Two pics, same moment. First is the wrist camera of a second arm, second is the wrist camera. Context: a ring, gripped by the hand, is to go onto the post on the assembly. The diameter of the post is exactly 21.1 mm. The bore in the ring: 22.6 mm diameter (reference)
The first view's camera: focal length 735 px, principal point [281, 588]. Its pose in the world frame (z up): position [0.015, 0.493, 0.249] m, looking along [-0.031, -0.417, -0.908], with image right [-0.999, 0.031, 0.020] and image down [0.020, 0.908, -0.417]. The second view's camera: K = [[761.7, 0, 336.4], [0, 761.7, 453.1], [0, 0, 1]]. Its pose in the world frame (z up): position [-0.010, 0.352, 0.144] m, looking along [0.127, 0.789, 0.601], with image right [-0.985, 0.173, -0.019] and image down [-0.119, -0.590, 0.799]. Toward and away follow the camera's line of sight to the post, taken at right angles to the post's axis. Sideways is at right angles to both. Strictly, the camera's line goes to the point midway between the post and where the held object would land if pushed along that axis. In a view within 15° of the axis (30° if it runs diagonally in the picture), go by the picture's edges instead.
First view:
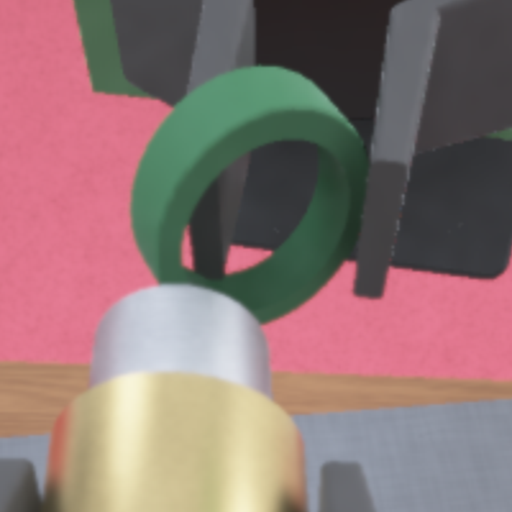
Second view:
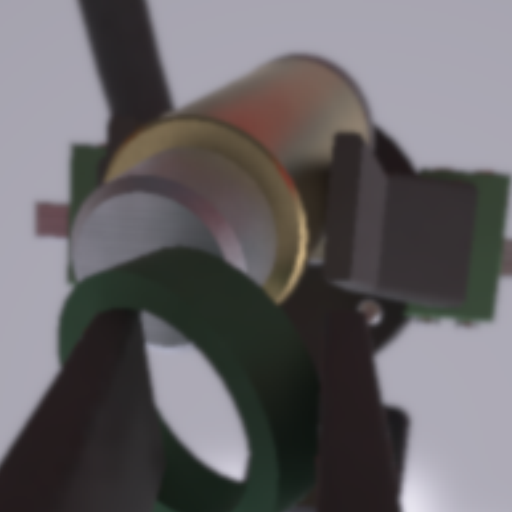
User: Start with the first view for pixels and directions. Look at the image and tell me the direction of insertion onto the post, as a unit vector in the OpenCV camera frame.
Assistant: [0.04, 0.89, -0.46]

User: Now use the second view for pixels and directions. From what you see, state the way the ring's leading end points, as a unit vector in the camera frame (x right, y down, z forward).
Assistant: [0.58, -0.46, 0.67]

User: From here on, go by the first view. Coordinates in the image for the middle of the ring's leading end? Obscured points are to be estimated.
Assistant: [268, 234]

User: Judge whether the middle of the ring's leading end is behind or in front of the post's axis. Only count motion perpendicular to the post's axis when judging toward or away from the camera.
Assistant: in front

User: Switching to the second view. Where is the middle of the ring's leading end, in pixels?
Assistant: [216, 386]

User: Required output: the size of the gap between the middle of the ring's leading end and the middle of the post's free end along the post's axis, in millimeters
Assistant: 12

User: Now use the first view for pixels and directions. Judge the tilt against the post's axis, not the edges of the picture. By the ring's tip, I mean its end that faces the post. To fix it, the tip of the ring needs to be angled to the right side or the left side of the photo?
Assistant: It needs to be angled to the left side.

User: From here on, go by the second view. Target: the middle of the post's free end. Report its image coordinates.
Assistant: [153, 274]

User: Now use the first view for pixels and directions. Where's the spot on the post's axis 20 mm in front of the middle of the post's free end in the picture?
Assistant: [185, 238]

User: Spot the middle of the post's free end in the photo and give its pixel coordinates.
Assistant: [183, 348]

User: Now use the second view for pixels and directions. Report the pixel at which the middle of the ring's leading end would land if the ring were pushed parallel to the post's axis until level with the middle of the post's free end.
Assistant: [248, 337]

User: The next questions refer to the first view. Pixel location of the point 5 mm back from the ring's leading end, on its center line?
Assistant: [250, 209]

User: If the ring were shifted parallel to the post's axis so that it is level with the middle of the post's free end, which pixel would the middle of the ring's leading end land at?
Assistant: [272, 302]

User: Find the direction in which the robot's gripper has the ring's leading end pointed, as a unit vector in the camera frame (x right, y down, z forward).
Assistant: [0.46, 0.80, -0.38]

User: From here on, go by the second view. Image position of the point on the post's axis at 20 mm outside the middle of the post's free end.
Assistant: [70, 352]

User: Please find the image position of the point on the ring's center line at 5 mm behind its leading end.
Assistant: [181, 406]

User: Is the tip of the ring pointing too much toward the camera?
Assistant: Yes

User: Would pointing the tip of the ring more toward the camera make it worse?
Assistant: Yes
